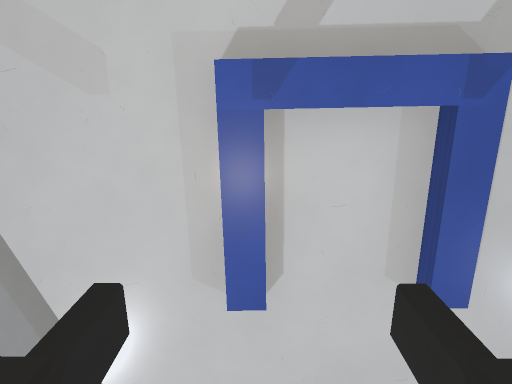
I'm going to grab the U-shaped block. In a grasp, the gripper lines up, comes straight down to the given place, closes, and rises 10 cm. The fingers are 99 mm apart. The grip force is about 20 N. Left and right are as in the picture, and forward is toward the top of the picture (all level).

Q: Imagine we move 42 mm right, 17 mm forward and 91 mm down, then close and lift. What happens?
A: A finger hits the U-shaped block on the way in.
